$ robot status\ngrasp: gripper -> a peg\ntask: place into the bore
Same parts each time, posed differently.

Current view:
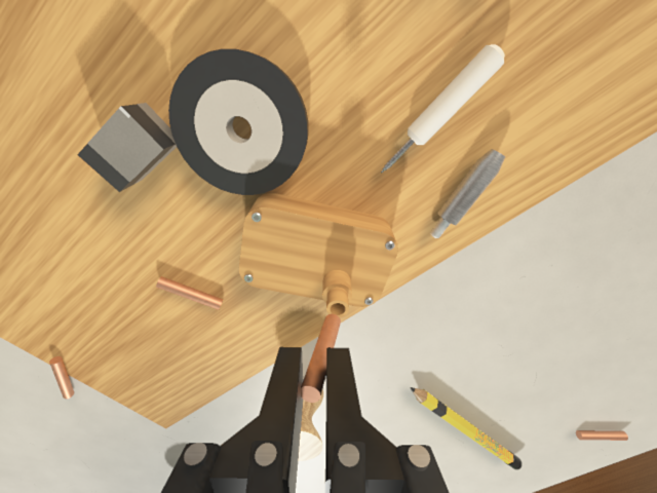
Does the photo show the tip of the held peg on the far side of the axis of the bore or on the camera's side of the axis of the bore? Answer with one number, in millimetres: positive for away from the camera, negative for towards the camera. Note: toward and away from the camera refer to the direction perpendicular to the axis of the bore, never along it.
-3.4

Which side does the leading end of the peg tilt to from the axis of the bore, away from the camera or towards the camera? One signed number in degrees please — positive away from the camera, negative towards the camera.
6

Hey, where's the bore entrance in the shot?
(337, 309)

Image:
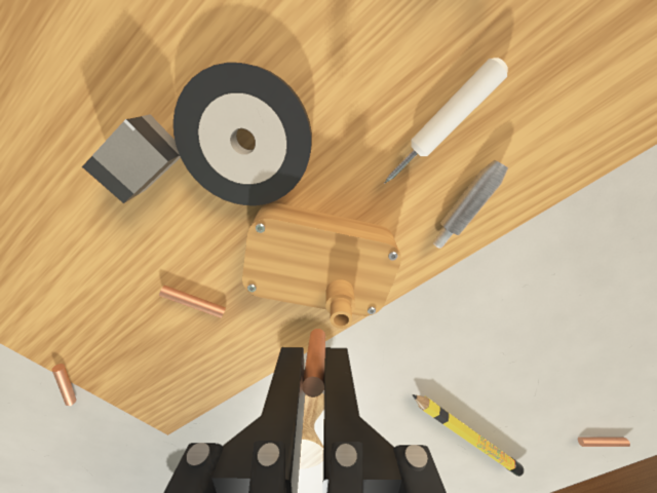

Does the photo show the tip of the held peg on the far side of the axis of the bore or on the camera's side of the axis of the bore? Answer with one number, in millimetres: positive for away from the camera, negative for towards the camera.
-0.3

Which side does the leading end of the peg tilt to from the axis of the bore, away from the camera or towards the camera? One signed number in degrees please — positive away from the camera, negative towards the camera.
22

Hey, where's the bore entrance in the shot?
(341, 320)
